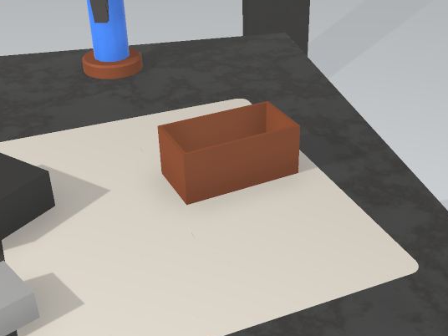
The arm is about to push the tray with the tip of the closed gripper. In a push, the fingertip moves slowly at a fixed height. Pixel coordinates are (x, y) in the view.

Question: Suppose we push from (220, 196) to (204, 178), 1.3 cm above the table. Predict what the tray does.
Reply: It slides, and turns clockwise by about 20° (seen from above).
